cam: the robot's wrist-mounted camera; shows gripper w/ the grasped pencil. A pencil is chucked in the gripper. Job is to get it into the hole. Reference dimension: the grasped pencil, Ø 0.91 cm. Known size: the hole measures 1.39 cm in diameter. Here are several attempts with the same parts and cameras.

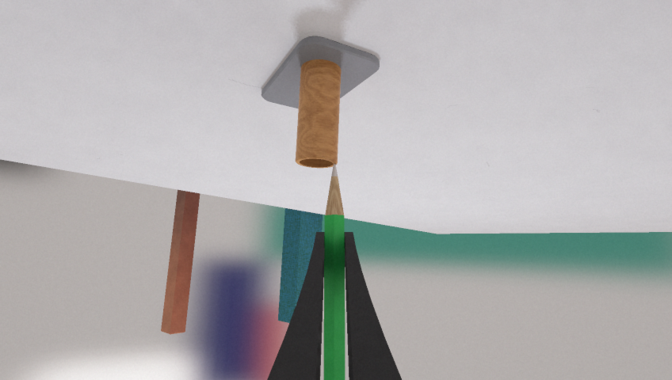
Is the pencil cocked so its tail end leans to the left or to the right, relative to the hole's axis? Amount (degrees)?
2° right
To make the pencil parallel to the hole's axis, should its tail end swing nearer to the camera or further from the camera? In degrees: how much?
1° further
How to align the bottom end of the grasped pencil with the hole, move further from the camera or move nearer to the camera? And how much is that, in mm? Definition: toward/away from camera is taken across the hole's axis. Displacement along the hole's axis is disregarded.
0.3 mm further
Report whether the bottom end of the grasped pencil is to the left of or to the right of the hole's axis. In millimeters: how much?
7.6 mm right
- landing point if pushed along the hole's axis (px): (334, 163)
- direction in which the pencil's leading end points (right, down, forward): [0.00, -0.98, 0.20]

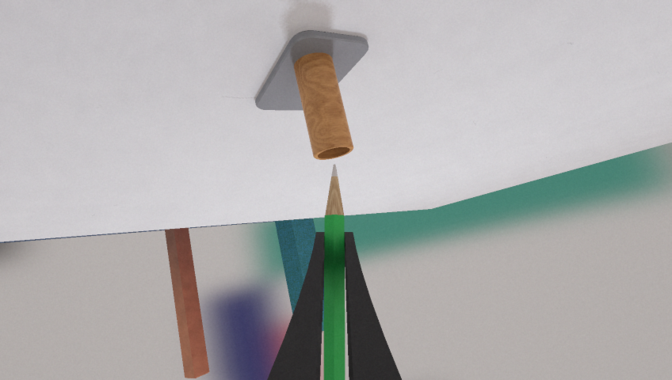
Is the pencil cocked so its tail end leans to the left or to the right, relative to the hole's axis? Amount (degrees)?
12° left
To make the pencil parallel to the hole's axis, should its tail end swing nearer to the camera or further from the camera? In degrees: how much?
2° further
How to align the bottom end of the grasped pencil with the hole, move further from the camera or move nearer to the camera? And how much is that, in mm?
1.6 mm further
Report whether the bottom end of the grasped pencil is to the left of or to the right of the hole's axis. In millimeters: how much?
0.7 mm left
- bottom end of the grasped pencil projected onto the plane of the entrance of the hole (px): (331, 152)
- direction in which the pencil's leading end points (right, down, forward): [0.00, -0.98, 0.20]

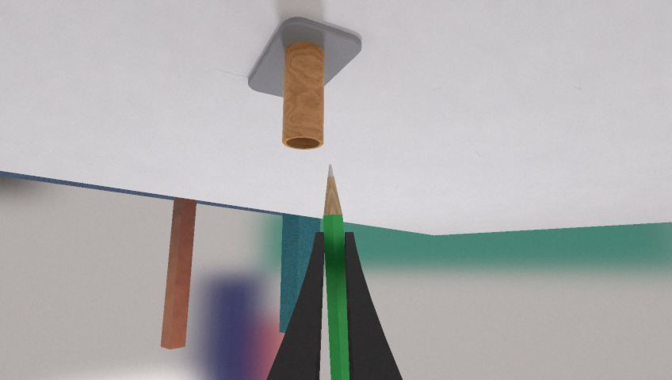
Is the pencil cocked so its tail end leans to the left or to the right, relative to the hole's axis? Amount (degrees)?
3° right
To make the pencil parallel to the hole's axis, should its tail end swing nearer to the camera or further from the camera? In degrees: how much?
0°
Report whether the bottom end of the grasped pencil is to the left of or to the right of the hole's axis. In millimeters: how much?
11.4 mm right
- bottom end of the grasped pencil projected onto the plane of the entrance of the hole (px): (330, 143)
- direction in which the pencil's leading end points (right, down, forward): [-0.06, -0.98, 0.20]

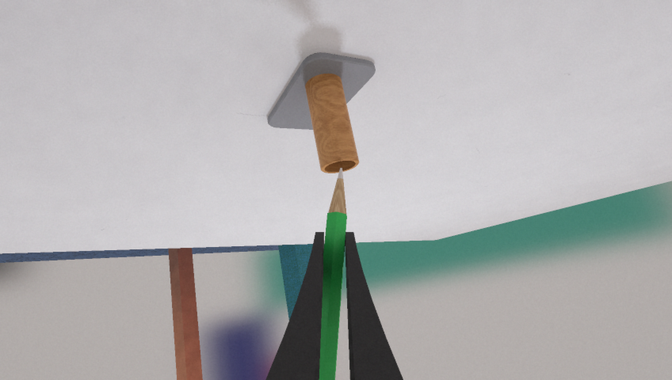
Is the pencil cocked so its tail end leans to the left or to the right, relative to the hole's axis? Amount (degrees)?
15° left
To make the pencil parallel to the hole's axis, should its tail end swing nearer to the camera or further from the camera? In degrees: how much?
9° further
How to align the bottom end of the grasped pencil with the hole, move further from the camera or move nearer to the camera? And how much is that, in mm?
4.0 mm further
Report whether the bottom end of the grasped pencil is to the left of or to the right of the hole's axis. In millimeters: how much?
0.3 mm right
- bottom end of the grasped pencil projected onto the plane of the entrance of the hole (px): (340, 163)
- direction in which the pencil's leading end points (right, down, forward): [0.08, -0.92, 0.39]

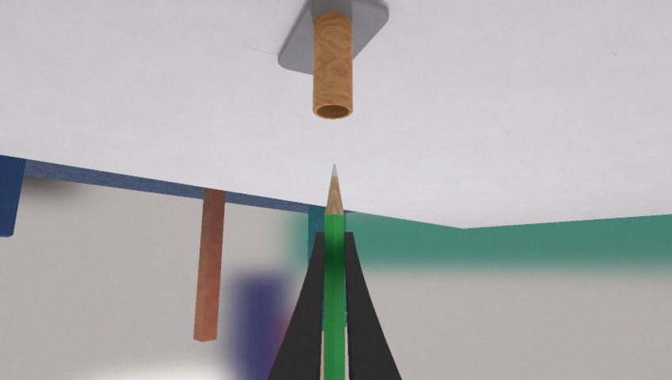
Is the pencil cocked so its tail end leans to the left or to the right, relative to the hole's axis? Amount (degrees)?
0°
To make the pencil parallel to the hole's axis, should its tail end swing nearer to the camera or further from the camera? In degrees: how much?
0°
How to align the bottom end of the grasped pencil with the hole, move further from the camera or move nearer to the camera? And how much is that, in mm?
1.3 mm further
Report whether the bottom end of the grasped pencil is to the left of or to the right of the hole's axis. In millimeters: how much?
0.7 mm right
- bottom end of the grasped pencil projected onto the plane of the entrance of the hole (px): (334, 110)
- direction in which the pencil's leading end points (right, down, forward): [0.00, -0.98, 0.20]

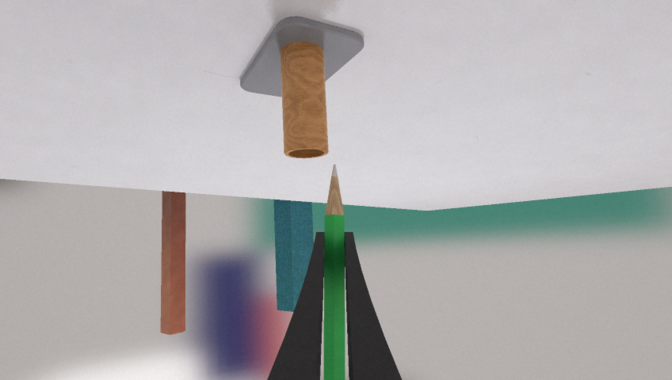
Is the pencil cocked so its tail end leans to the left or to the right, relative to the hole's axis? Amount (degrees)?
3° left
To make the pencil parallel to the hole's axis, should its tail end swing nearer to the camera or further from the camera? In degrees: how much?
4° further
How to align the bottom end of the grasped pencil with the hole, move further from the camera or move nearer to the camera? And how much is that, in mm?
8.6 mm nearer
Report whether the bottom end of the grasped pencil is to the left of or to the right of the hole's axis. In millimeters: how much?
11.1 mm right
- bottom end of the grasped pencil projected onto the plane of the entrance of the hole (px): (334, 157)
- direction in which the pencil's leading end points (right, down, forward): [0.00, -0.98, 0.20]

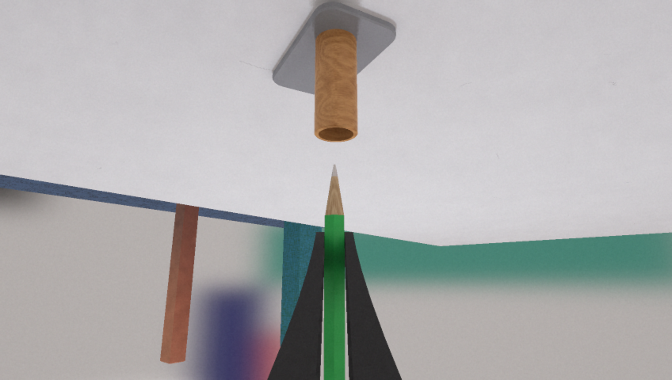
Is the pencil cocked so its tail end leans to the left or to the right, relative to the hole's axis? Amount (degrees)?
0°
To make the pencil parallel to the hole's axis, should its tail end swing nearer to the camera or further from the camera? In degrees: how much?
2° nearer
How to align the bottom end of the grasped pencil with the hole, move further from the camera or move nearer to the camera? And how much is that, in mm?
8.6 mm nearer
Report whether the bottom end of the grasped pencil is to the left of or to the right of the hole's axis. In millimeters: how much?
0.6 mm left
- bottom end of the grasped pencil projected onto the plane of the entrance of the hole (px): (334, 142)
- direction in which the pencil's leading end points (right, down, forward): [0.00, -0.98, 0.20]

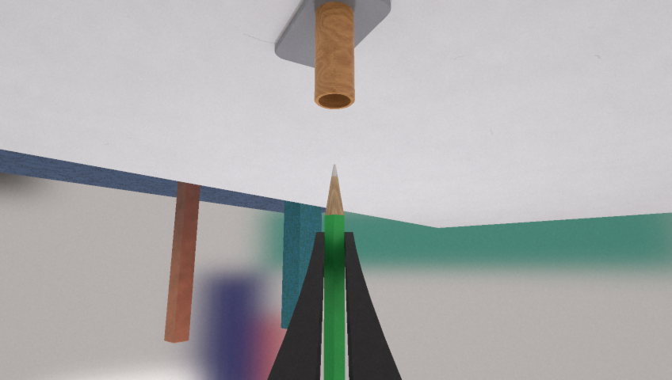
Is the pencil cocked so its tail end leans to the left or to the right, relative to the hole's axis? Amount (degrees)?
0°
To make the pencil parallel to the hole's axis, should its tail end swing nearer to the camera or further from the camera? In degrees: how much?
0°
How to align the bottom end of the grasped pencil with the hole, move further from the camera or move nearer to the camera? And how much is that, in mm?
0.0 mm
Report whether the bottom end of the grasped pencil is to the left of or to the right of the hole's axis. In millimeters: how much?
0.0 mm
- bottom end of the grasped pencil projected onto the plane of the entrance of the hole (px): (334, 101)
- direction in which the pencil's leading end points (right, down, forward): [0.00, -0.98, 0.20]
